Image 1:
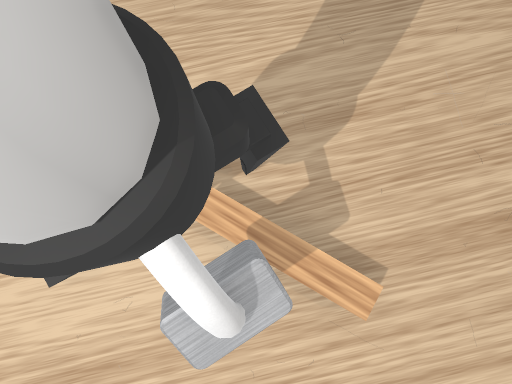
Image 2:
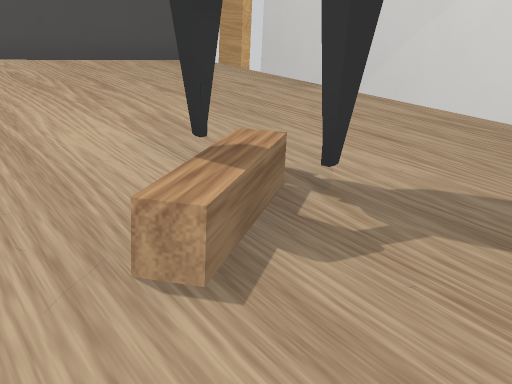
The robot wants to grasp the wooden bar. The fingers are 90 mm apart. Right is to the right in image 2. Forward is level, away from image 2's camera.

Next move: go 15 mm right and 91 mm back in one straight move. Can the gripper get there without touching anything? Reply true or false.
false
